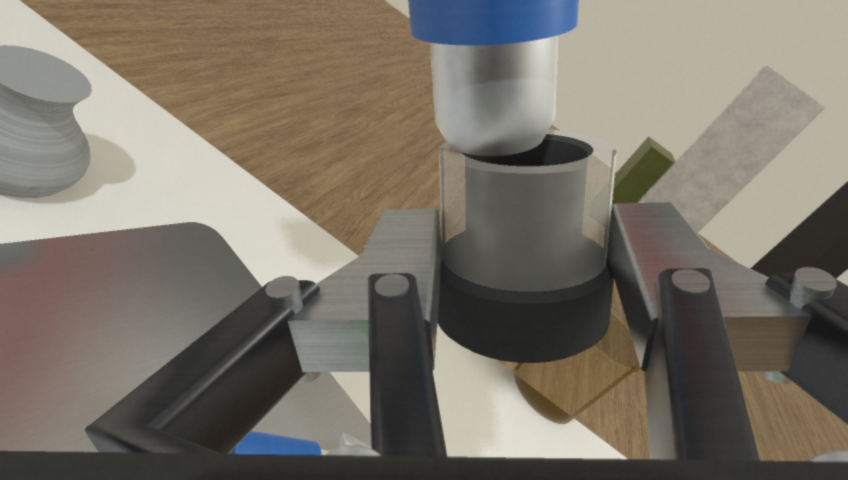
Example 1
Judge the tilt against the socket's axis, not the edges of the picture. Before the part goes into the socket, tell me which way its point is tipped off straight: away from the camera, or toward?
Away

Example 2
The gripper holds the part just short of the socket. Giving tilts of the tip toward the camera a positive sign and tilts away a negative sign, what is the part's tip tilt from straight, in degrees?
-7°

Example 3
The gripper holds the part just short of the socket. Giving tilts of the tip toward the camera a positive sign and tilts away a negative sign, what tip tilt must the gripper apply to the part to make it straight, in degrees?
+7°

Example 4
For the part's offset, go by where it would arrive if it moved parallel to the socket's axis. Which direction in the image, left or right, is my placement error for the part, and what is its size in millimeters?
Left, 5.1 mm

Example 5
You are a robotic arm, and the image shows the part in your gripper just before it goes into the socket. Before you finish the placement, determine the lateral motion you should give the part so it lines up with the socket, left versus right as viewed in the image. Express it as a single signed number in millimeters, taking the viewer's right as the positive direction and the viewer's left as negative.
+5.1 mm

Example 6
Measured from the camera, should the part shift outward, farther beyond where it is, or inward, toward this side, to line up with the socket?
Inward

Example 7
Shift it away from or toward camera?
Toward
